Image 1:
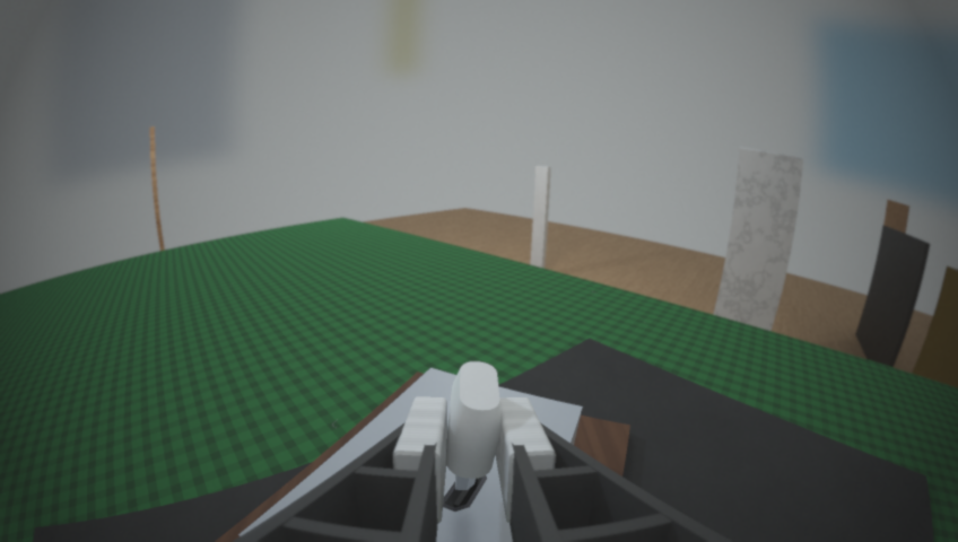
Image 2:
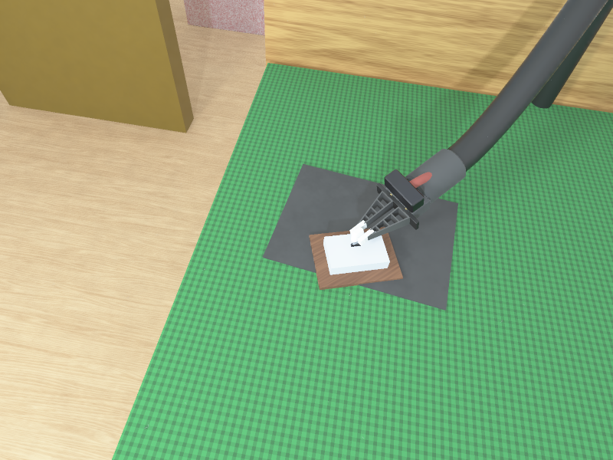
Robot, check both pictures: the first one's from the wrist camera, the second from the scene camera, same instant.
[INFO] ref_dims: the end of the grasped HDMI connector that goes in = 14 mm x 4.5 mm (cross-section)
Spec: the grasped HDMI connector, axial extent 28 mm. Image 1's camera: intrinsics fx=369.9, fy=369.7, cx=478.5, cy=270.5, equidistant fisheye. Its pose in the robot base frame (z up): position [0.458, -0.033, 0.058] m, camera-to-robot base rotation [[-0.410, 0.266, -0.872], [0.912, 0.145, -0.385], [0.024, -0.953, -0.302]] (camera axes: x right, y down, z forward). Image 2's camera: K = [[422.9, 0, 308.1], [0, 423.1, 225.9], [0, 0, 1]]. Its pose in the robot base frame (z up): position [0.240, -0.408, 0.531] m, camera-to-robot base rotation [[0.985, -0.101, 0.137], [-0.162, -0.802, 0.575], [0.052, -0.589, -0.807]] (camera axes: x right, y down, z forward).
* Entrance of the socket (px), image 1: (466, 487)
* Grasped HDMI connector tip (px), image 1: (464, 468)
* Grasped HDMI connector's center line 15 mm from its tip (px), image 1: (471, 427)
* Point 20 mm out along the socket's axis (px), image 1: (466, 433)
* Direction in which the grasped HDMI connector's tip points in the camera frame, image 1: [-0.13, 0.93, 0.35]
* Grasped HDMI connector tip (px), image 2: (356, 242)
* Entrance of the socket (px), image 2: (355, 244)
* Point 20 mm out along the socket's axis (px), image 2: (357, 237)
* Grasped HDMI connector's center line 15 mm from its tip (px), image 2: (357, 236)
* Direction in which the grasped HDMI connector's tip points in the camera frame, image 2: [-0.04, 0.68, 0.73]
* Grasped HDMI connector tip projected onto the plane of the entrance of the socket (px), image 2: (355, 244)
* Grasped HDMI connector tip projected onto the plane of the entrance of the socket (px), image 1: (464, 485)

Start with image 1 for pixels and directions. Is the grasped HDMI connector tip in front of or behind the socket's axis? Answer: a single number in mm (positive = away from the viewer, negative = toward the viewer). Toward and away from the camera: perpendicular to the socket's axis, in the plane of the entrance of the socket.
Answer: 0.8

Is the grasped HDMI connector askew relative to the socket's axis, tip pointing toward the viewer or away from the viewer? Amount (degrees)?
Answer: 3° away

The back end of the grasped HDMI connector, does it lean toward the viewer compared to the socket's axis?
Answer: Yes

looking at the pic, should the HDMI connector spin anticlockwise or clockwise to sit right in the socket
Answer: clockwise

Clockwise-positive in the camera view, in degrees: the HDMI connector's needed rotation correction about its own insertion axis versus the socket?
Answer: 26°

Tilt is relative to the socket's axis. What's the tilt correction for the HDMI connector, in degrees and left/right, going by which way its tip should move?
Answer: 6° right

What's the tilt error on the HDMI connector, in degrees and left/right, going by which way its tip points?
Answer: 6° left
